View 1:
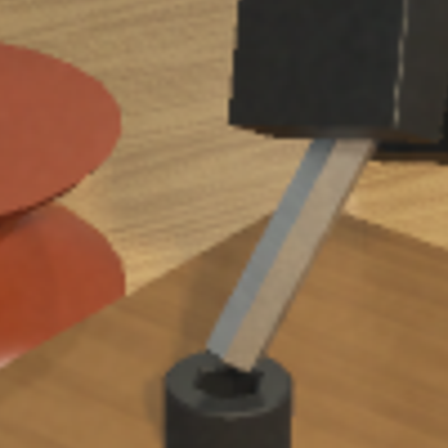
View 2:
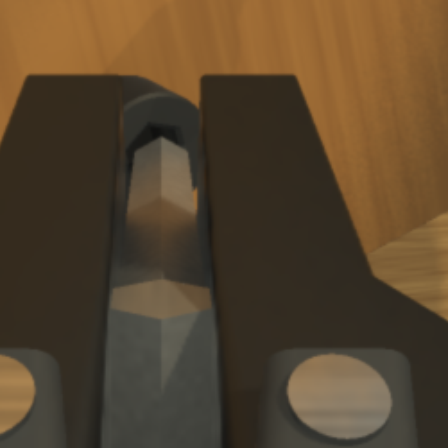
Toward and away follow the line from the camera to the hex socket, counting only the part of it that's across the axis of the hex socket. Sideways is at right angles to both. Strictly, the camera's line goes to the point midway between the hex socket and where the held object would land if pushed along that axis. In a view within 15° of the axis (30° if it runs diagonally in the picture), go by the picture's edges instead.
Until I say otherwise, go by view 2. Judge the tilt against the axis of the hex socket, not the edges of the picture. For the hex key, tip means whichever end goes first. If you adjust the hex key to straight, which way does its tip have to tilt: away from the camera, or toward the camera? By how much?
Toward the camera, 26 degrees
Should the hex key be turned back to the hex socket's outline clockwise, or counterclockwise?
counterclockwise
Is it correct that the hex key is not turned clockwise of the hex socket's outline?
No
